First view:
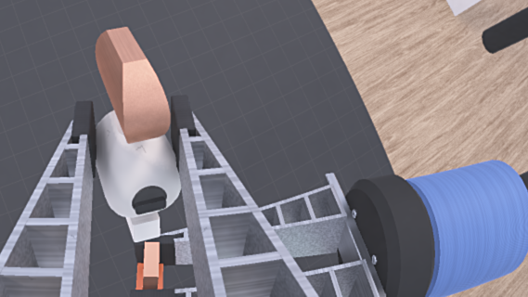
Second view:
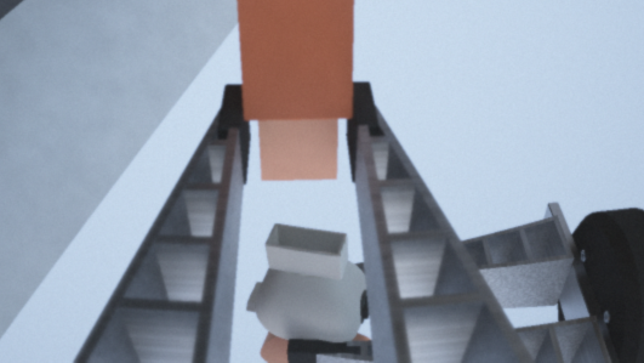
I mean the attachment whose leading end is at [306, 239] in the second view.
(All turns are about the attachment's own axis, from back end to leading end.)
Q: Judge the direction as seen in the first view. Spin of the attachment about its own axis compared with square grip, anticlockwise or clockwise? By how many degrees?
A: 13° anticlockwise
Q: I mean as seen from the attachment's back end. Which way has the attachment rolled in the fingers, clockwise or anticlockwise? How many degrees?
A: 13° anticlockwise
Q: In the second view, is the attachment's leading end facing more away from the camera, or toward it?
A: toward
